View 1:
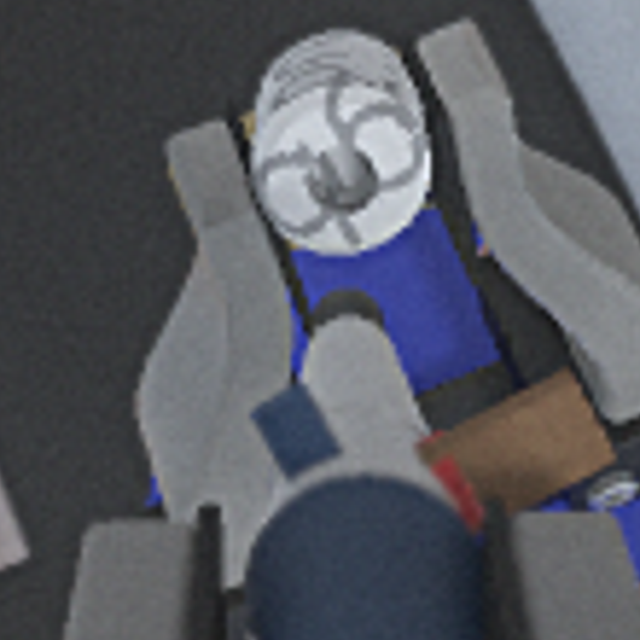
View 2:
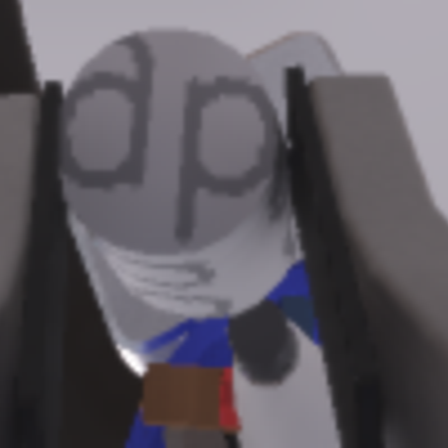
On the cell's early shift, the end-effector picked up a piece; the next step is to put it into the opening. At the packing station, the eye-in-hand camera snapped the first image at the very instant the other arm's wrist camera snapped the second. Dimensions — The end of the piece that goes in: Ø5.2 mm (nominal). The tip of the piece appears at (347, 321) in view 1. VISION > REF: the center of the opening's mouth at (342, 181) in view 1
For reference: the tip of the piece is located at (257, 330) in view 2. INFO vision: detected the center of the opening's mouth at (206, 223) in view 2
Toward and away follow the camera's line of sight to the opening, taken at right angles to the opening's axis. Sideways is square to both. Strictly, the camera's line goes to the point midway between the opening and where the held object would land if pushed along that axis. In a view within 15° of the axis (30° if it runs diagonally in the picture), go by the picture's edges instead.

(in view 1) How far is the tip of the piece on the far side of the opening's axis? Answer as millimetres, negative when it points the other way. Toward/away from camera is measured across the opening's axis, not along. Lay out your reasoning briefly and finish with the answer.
Leading end at (347, 321), opening at (342, 181)
Gap along the axis ≈ 25.3 mm
Pushed straight in, it lands at (343, 201)
Its miss has a component of 20.0 px further from the camera
Scale that way ≈ 11.92 px/mm
Offset = 20.0 / 11.92 = 1.7 mm
Answer: +1.7
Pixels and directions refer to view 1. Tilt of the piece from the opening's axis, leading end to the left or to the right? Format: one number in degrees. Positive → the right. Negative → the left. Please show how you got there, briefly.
Leading end at (347, 321)
30 mm back along its center line: (361, 524)
If it were straight, that would be at (355, 530)
The difference has a component of 6.2 px to the right
At about 17.63 px/mm, that's 6.2 / 17.63 = 0.4 mm
Its tail end leans asin(0.4 / 30) = 1° that way, so its leading end points to the left
Answer: -1
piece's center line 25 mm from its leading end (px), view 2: (285, 391)
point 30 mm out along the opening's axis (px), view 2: (256, 323)
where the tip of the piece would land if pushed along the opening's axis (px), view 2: (214, 246)
